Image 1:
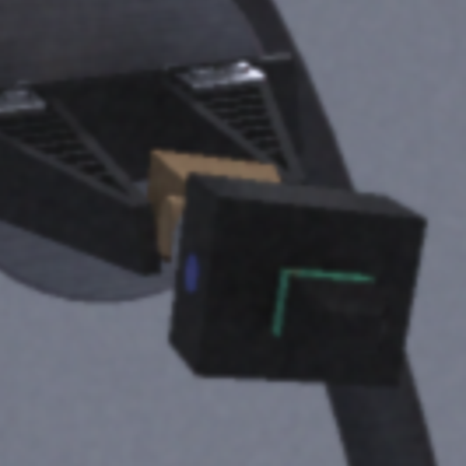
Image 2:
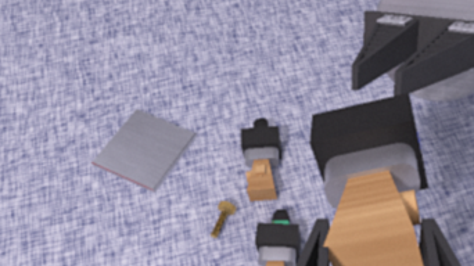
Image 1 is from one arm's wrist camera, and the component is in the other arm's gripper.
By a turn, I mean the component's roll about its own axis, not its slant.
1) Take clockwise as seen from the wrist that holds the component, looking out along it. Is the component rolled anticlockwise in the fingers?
Yes
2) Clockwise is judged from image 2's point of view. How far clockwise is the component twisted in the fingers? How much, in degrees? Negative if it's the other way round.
-14.5
